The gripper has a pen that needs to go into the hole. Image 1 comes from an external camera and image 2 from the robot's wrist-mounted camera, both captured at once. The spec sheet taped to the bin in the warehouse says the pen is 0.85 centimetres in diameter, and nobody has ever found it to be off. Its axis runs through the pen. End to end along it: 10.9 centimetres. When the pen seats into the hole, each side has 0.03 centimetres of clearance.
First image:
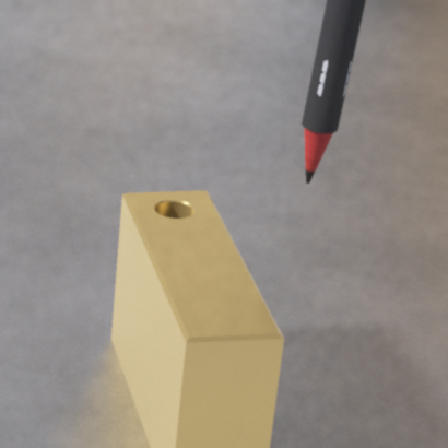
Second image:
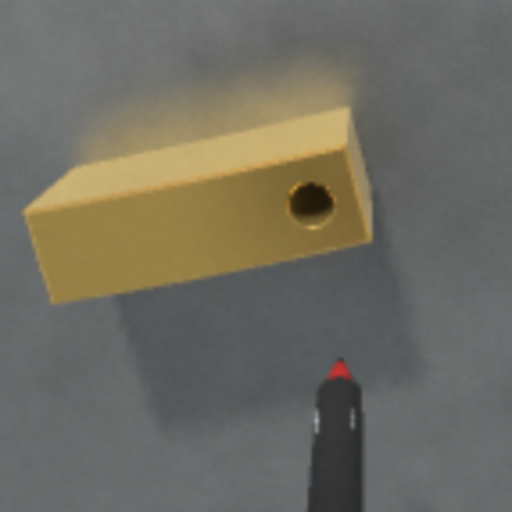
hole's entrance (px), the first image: [174, 209]
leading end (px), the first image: [307, 182]
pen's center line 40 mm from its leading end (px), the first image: [340, 27]
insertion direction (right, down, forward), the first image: [-0.01, 0.87, 0.50]
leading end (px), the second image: [341, 359]
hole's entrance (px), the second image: [311, 205]
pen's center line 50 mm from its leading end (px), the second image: [335, 500]
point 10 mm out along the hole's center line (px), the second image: [308, 219]
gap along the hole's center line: 6.8 mm
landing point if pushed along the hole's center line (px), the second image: [341, 346]
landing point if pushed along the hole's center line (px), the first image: [304, 208]
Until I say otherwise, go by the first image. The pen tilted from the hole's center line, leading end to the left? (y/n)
yes
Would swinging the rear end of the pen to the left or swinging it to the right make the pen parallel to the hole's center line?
left
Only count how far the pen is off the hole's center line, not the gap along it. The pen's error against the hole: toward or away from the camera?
Away
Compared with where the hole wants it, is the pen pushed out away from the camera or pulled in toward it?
Pushed out
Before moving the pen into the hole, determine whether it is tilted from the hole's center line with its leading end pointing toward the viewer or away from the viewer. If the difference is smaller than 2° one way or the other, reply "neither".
neither
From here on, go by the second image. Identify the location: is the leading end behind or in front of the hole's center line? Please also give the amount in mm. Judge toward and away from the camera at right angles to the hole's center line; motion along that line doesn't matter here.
behind, 30.3 mm
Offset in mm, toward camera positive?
-30.3 mm
